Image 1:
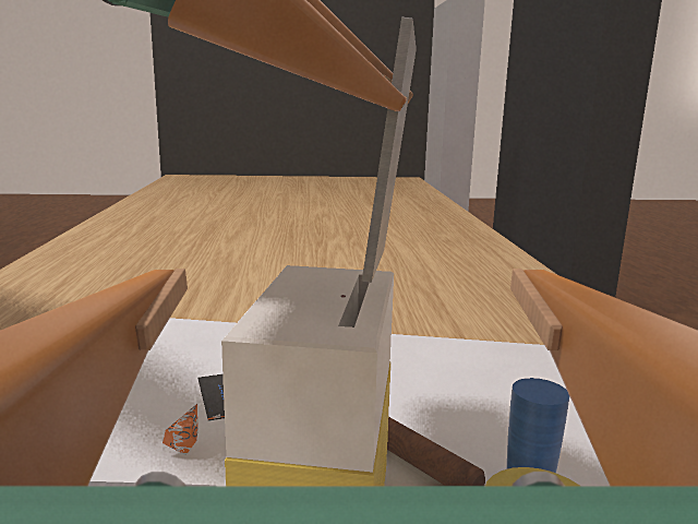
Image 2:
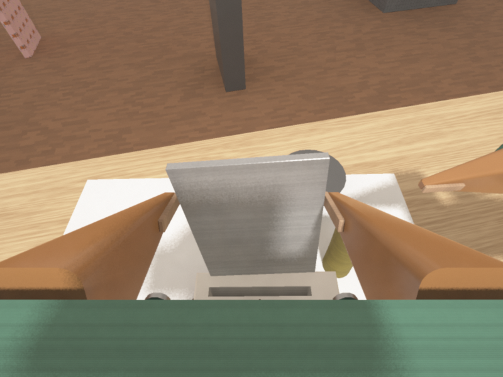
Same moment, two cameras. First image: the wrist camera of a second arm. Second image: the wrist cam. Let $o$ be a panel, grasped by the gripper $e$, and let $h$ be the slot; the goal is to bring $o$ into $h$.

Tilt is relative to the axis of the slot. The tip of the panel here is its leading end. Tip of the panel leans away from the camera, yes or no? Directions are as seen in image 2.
No
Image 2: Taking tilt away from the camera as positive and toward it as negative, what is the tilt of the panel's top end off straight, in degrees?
+6°
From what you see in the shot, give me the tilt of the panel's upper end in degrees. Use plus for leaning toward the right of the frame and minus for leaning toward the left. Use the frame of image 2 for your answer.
-4°
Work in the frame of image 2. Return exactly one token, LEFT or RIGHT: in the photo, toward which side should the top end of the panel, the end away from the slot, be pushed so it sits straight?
RIGHT
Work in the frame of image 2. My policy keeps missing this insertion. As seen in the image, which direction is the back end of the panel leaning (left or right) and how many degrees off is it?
Left, 4 degrees
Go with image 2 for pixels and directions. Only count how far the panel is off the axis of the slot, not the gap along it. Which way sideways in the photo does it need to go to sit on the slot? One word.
left
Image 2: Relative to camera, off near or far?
Far
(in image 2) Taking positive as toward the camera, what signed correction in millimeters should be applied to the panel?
+6.8 mm
